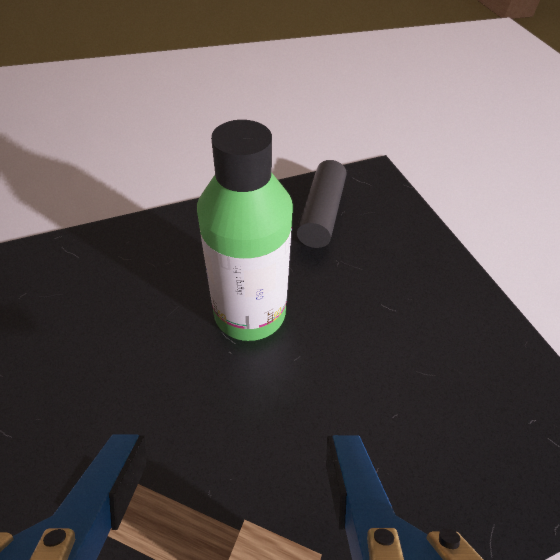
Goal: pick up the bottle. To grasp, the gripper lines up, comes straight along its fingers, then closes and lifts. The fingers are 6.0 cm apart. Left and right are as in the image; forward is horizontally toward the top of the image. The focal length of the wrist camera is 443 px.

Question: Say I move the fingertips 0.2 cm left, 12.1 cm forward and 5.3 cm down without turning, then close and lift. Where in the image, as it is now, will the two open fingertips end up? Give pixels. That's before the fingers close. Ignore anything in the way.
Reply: (198, 269) and (299, 270)

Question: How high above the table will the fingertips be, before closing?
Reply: 5.6 cm

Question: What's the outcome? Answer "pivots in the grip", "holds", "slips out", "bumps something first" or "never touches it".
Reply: holds

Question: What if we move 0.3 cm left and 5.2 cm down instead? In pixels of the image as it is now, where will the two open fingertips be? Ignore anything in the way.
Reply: (163, 489) and (305, 489)

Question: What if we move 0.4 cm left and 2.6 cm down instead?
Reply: (150, 472) and (308, 472)

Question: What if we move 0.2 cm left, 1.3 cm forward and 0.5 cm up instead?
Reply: (142, 406) and (318, 406)

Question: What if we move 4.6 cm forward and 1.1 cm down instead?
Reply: (172, 345) and (316, 346)
